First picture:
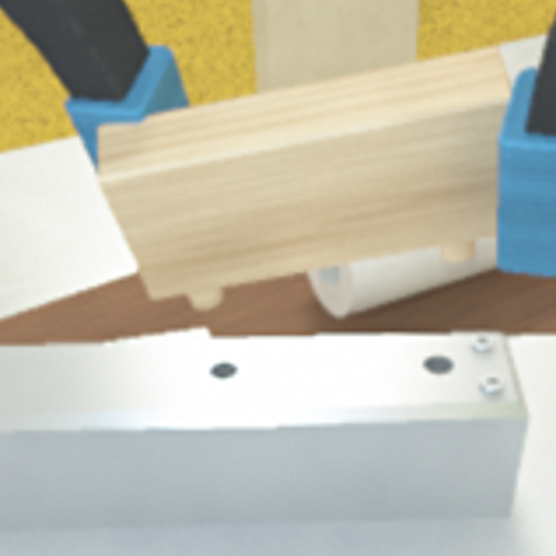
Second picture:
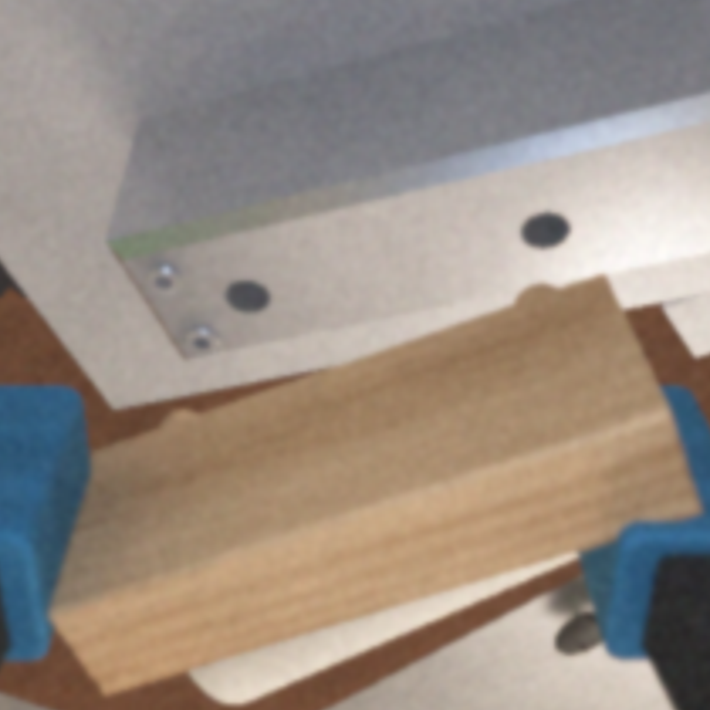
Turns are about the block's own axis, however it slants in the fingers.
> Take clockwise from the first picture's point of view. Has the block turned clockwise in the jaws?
no

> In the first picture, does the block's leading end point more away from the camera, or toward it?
away
